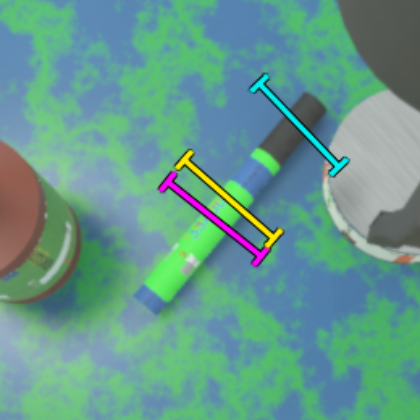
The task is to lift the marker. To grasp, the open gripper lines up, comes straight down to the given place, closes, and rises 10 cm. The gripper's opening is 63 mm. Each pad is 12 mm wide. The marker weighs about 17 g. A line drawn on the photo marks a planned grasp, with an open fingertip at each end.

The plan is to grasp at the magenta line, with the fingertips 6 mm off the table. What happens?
It's held firmly, and lifts cleanly.
